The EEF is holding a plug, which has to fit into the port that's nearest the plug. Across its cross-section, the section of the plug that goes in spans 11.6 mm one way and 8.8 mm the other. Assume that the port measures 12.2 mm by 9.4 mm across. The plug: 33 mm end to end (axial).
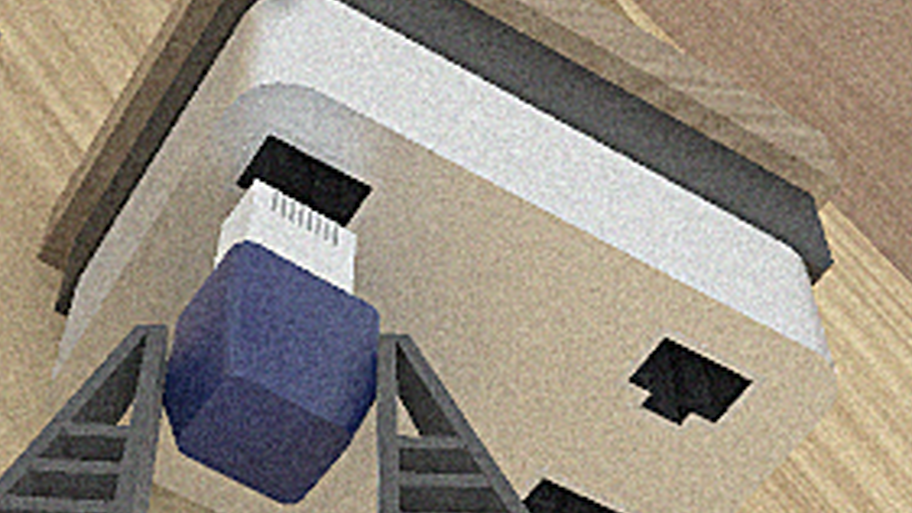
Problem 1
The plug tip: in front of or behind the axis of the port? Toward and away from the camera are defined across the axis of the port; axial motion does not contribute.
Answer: Behind

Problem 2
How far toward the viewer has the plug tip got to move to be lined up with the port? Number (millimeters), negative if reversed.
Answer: 2.0

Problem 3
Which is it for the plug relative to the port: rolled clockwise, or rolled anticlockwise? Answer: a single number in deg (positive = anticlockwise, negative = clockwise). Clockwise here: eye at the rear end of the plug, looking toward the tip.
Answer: -2

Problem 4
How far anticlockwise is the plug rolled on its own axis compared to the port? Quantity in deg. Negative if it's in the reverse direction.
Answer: -2

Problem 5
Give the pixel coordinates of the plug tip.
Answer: (289, 228)

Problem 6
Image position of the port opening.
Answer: (304, 186)

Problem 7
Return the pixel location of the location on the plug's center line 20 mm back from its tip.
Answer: (274, 351)

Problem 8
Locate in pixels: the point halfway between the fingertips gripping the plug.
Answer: (272, 353)

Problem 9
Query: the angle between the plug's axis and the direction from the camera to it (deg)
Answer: 34

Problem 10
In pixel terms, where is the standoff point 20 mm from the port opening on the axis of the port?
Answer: (290, 303)

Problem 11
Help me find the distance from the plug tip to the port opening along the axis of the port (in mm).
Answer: 5.0

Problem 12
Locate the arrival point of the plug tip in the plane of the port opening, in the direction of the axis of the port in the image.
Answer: (292, 201)
